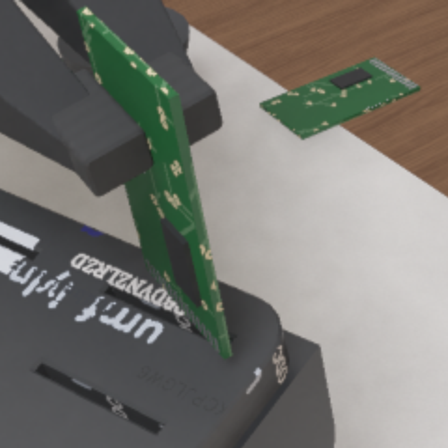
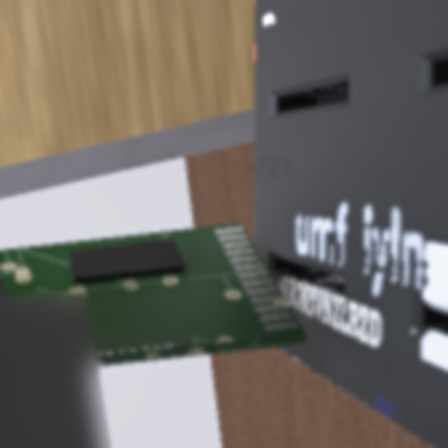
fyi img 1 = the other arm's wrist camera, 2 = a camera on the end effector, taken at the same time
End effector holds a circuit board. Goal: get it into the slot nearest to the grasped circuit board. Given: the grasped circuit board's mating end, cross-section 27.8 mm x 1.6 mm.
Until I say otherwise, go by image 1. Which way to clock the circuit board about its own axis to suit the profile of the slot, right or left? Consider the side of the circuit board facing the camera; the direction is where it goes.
right
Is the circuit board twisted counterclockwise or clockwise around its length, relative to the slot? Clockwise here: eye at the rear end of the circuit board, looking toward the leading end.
clockwise
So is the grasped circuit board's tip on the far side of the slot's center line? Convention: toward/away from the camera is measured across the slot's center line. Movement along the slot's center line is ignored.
no
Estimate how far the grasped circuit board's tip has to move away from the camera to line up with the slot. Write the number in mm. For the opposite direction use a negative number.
3.5
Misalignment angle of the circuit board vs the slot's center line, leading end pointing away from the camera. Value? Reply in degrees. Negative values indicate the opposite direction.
-2.9
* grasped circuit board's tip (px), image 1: x=188, y=311
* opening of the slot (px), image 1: x=165, y=312
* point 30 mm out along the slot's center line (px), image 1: x=122, y=190
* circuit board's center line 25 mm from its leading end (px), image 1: x=161, y=202
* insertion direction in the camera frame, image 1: [0.18, 0.54, 0.82]
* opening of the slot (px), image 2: x=302, y=275
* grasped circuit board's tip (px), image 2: x=270, y=277
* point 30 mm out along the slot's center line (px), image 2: x=48, y=284
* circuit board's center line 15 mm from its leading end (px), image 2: x=149, y=291
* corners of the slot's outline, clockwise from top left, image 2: x=269, y=255, x=343, y=280, x=343, y=300, x=269, y=271
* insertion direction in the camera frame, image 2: [1.00, -0.03, -0.01]
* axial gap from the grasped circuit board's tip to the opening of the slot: 2.3 mm
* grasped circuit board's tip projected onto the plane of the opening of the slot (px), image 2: x=289, y=277
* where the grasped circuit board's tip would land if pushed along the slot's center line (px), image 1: x=190, y=319
